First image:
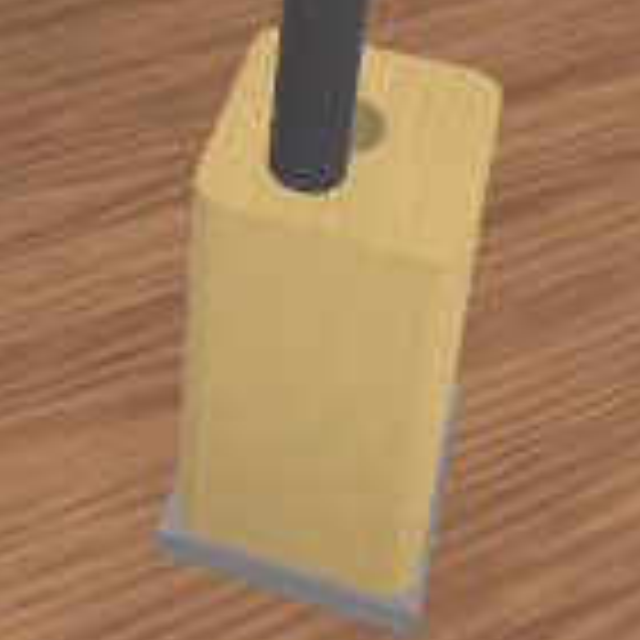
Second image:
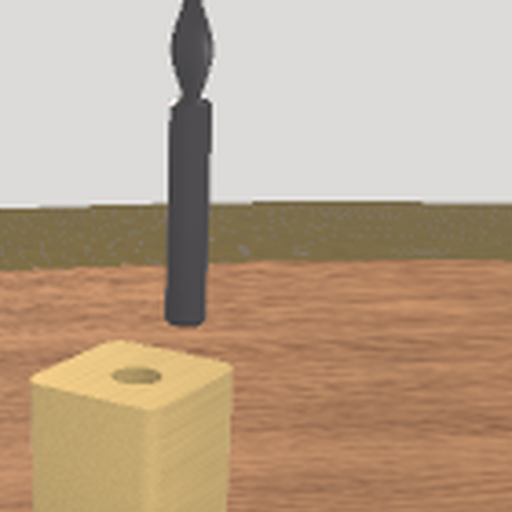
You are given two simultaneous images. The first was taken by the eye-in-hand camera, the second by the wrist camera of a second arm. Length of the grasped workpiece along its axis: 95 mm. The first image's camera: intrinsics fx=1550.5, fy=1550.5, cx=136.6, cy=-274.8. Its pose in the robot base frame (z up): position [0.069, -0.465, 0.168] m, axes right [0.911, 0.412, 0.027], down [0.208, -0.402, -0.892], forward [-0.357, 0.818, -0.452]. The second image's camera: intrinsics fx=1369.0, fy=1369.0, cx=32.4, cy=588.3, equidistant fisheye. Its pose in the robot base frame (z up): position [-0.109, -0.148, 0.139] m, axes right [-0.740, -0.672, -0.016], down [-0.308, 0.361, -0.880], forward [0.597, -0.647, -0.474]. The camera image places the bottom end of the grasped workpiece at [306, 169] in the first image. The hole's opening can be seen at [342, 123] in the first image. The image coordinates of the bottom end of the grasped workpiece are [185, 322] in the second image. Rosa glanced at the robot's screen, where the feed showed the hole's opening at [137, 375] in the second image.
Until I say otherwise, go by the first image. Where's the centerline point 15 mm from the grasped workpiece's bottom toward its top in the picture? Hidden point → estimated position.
[319, 51]
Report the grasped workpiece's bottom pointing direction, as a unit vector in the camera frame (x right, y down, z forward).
[-0.03, 0.87, 0.48]
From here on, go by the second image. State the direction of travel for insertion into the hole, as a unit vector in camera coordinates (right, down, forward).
[0.02, 0.88, 0.47]
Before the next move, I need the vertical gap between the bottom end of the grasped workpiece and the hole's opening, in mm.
7 mm
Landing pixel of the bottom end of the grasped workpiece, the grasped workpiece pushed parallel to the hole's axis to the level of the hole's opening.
[184, 355]
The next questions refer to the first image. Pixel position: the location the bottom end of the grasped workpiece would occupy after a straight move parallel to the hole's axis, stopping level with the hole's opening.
[301, 219]
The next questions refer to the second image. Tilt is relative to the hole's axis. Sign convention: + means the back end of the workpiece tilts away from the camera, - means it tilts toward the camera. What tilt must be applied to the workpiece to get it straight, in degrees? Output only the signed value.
-2.0
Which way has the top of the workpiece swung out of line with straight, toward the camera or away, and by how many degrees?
Away from the camera, 2.0°
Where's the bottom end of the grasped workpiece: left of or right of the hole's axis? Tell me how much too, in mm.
Right, 9 mm
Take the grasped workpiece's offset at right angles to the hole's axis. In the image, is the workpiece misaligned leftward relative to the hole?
No
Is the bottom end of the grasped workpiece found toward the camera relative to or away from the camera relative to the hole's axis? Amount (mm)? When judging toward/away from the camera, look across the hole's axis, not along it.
Away, 13 mm
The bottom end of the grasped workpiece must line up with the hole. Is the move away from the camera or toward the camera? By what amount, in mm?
Toward, 13 mm
